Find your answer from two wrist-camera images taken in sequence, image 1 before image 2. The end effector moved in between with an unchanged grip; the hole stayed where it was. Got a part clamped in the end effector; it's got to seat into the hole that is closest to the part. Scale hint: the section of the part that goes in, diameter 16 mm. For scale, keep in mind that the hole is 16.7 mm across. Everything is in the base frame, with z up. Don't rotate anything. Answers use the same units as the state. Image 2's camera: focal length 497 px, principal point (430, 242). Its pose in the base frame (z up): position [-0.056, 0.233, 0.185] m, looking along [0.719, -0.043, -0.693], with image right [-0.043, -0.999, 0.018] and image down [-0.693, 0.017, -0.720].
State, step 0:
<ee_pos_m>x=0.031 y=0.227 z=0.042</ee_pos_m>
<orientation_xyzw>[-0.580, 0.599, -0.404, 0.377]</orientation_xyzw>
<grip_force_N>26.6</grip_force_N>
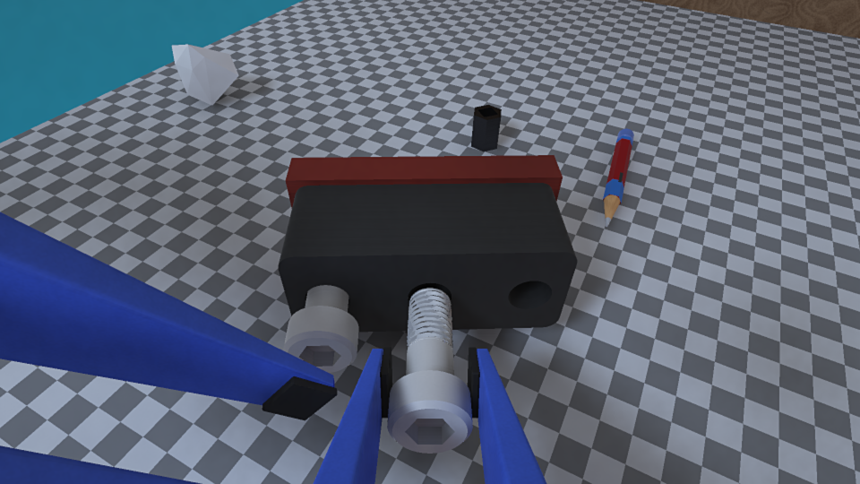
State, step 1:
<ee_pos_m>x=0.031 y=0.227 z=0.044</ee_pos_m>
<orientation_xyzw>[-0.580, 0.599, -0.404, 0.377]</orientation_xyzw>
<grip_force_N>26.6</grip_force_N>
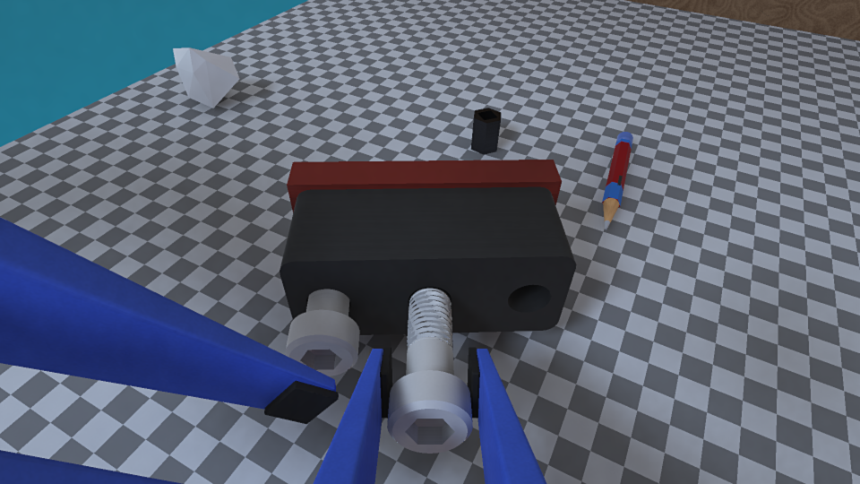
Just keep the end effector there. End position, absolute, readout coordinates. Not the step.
x=0.031 y=0.227 z=0.044
